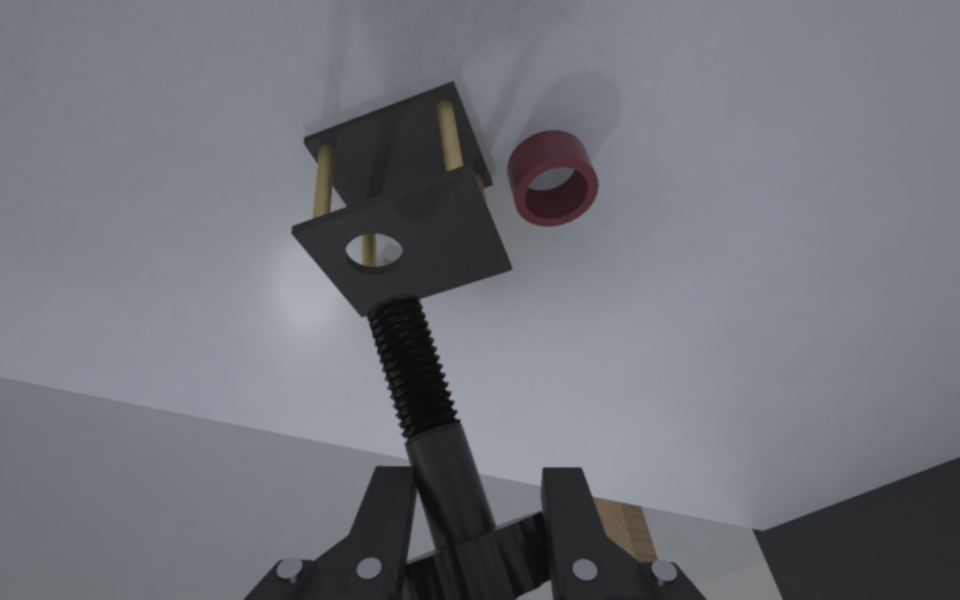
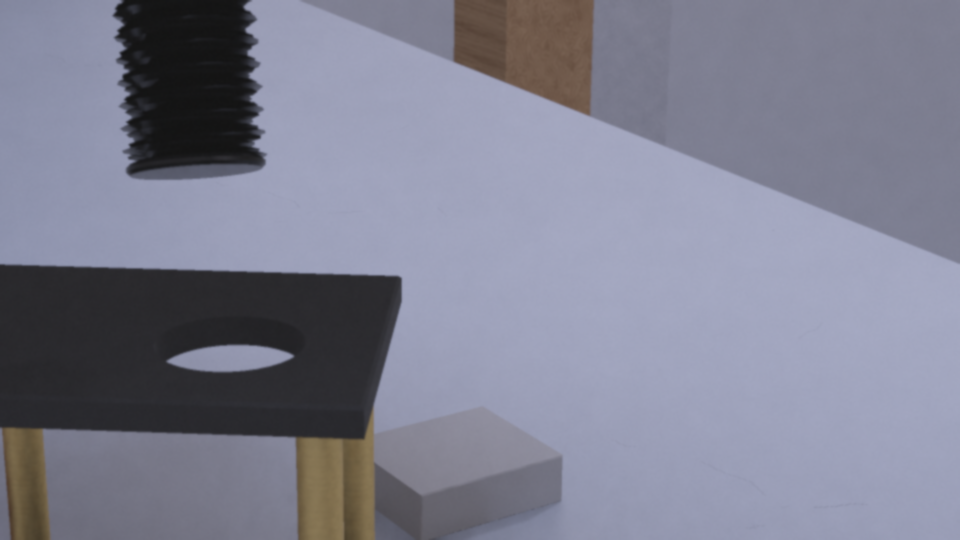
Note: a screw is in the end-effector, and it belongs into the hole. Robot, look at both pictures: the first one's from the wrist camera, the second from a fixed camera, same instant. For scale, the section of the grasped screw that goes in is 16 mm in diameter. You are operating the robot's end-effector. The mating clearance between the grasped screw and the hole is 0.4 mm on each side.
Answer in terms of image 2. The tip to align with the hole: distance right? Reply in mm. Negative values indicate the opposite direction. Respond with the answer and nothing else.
3
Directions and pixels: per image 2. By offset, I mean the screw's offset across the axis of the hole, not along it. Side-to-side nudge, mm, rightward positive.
3 mm
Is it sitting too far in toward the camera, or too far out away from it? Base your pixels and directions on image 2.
Too far out away from it
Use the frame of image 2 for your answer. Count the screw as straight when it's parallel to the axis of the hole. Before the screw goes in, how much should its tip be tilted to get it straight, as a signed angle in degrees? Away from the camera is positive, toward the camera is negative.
+22°
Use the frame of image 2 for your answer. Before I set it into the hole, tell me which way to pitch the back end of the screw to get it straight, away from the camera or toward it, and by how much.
Toward the camera by 22°
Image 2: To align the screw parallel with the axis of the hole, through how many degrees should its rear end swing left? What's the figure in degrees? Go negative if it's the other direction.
-2
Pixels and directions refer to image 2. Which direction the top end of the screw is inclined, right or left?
It is inclined to the left.
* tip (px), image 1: (393, 307)
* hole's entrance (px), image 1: (374, 255)
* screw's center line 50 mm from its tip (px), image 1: (449, 486)
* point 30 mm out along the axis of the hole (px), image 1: (375, 336)
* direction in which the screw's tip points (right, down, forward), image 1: [-0.33, -0.88, 0.33]
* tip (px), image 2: (196, 172)
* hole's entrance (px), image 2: (230, 342)
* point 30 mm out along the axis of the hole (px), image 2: (220, 79)
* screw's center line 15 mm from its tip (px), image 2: (186, 37)
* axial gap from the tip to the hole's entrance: 19 mm
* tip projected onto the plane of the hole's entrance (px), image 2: (203, 330)
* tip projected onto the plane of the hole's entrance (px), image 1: (391, 259)
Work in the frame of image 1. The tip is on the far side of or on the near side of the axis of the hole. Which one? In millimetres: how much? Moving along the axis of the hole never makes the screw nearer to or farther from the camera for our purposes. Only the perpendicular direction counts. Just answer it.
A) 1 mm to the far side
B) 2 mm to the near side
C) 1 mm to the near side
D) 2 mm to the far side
D
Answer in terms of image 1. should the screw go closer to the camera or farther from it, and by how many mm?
closer to the camera, 2 mm
